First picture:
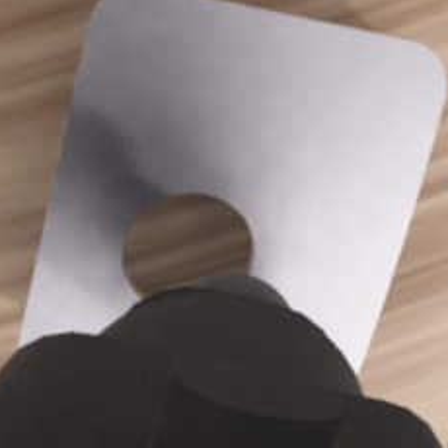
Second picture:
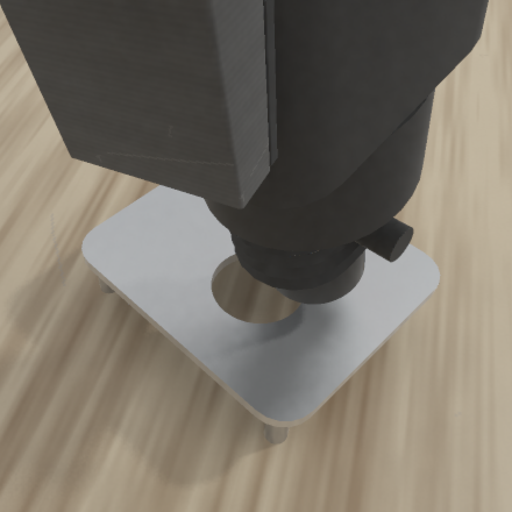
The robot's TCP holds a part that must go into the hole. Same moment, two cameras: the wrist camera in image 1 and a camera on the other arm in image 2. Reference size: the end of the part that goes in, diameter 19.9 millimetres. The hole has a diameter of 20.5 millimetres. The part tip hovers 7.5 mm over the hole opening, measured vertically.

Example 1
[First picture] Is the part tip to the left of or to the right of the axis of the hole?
Right

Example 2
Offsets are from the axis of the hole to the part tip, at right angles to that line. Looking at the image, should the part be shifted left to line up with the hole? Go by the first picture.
Yes

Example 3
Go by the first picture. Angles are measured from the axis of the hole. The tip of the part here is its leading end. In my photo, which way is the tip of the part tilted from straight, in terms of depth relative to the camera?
Away from the camera

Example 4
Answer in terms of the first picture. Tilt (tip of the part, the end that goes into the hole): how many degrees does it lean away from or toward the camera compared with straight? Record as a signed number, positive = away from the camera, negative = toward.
9°

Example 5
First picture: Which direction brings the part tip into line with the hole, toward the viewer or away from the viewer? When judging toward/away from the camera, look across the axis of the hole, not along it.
Toward

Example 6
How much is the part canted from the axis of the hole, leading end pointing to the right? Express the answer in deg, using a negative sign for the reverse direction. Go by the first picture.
10

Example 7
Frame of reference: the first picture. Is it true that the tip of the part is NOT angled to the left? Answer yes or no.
yes

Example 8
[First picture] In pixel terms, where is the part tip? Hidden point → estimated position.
(229, 332)

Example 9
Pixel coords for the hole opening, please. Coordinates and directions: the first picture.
(188, 255)

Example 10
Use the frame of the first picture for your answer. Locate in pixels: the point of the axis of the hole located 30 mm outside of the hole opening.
(213, 350)

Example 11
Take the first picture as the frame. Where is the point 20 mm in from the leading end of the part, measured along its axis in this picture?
(219, 389)

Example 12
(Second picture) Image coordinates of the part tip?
(315, 264)

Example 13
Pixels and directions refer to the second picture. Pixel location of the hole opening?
(257, 285)

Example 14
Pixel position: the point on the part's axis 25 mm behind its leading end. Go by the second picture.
(308, 187)

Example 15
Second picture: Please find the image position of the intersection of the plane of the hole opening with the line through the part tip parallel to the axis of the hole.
(309, 286)

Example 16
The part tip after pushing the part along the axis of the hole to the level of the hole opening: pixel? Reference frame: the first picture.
(223, 309)
